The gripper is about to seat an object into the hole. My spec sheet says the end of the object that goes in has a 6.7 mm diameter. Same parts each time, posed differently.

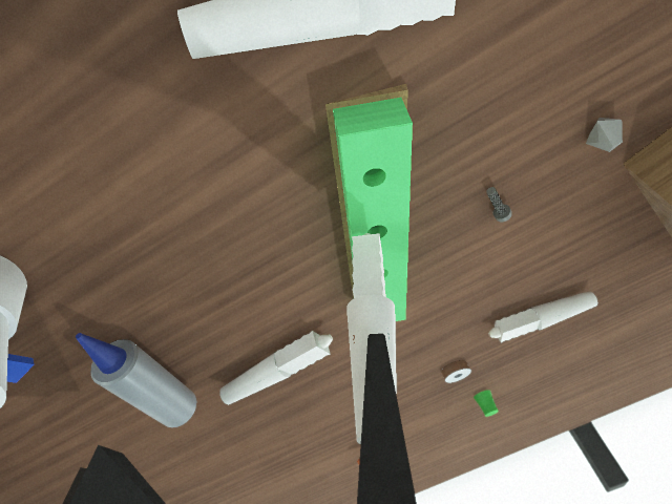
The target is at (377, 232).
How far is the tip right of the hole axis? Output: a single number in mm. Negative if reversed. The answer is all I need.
-3.9

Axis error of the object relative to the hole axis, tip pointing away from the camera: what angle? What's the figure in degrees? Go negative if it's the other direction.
3

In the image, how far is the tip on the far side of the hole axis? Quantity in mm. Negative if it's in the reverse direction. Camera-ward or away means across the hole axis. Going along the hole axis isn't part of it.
-1.2
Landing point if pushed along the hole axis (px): (366, 232)
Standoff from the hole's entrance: 1.6 mm

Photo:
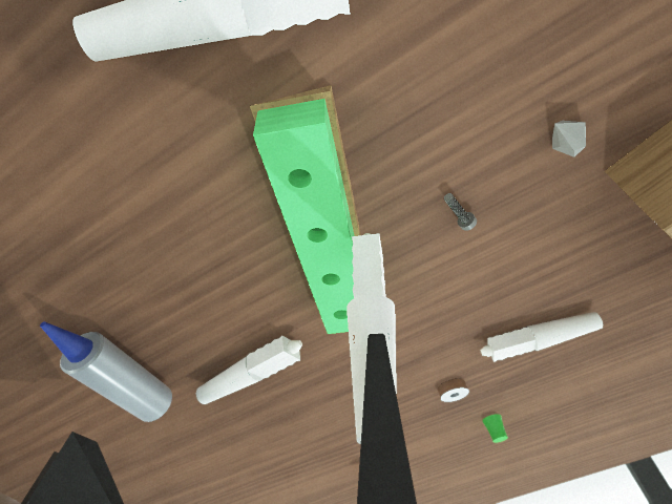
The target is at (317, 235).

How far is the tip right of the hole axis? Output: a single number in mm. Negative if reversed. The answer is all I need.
18.5

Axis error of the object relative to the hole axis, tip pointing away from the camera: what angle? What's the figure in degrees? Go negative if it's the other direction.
-1
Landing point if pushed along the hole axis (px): (367, 233)
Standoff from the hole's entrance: 1.1 mm

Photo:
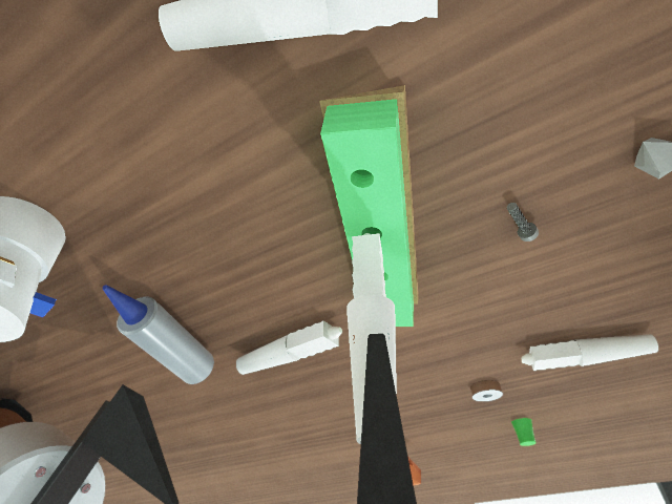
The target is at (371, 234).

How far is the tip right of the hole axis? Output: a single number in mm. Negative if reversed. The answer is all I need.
-1.5

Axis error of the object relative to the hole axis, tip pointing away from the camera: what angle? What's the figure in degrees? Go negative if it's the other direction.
3

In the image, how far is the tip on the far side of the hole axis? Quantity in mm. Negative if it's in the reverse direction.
1.0
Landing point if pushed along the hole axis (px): (367, 235)
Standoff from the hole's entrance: 0.3 mm
